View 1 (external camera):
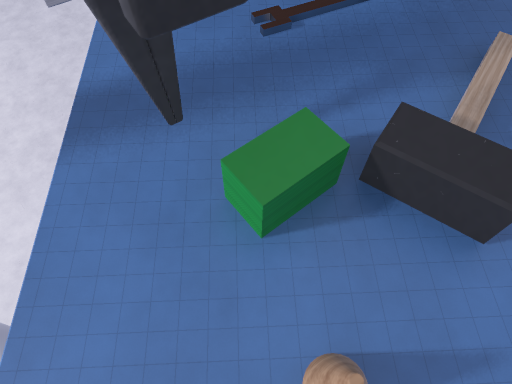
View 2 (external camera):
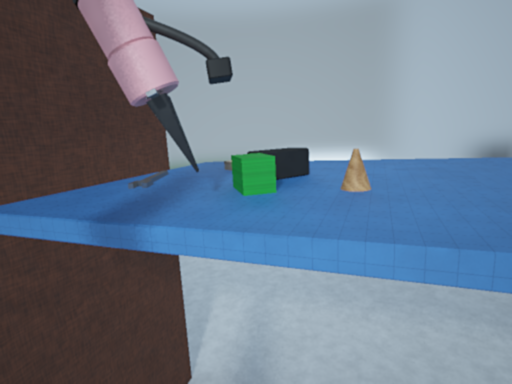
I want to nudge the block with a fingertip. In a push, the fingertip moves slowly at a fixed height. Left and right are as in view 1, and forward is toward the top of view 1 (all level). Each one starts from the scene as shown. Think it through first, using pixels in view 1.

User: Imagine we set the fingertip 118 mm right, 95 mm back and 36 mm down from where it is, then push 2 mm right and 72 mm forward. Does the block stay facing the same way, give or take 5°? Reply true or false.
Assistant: Center of mass: (283, 172)
Path: (322, 246) to (317, 170)
Looking along the push, its line passes 31 mm right of the center of mass.
Pushing on the right turns it counterclockwise.
Answer: false

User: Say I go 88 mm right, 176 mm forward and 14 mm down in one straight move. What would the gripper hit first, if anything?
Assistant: Path of the gripper's tip: (176, 122) to (275, 9)
Height above the table: 41 mm to 27 mm
Nothing is in the way.
Answer: Nothing

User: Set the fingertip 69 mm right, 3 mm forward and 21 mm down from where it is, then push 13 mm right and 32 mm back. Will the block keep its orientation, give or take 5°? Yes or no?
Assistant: Center of mass: (283, 172)
Path: (259, 136) to (275, 165)
Looking along the push, its line passes 1 mm right of the center of mass.
That leaves almost no lever to turn it.
Answer: Yes
